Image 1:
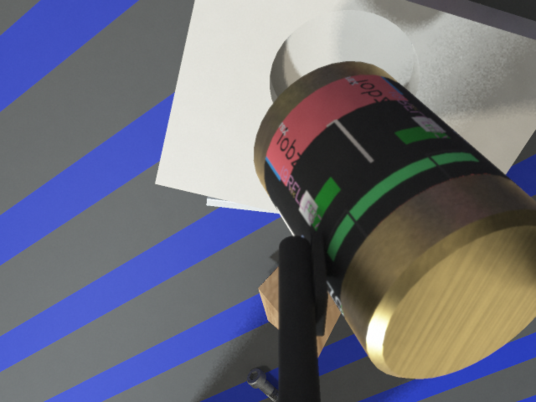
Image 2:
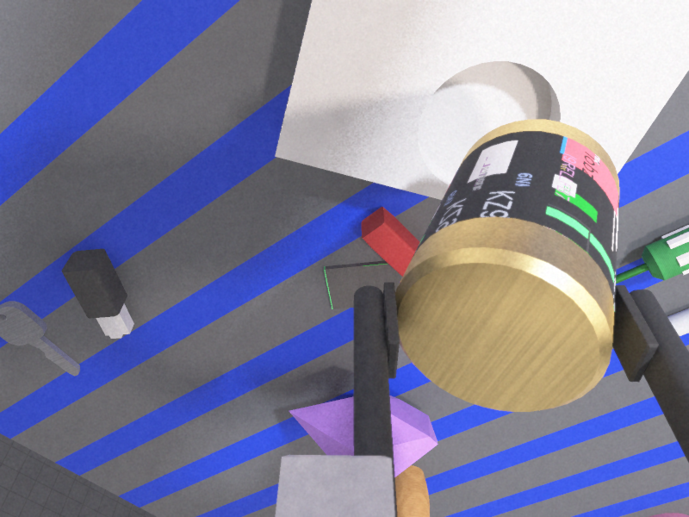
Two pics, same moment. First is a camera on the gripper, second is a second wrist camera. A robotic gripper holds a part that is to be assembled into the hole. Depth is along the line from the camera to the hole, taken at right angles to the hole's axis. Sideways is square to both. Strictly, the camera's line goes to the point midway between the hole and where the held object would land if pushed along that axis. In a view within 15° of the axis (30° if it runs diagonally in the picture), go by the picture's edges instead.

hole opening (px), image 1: (344, 83)
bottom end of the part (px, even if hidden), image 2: (534, 189)
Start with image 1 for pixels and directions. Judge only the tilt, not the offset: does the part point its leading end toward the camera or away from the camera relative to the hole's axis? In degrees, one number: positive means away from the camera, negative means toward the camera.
-5
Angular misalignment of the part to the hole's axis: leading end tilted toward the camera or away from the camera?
toward
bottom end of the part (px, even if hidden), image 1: (328, 135)
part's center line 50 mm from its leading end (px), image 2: (503, 299)
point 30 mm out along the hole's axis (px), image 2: (508, 178)
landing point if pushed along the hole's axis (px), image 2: (509, 136)
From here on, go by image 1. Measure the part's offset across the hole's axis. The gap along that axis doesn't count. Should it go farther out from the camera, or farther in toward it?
Farther out from the camera, 3.2 mm.
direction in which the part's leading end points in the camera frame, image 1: [-0.36, -0.59, 0.72]
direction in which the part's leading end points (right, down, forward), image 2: [0.38, -0.57, 0.73]
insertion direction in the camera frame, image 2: [0.01, -0.63, 0.78]
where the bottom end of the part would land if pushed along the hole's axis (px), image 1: (321, 77)
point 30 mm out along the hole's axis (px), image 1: (353, 135)
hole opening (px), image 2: (488, 131)
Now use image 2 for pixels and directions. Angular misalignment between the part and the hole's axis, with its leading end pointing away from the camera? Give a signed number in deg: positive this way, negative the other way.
+12
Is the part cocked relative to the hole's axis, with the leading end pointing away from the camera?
yes
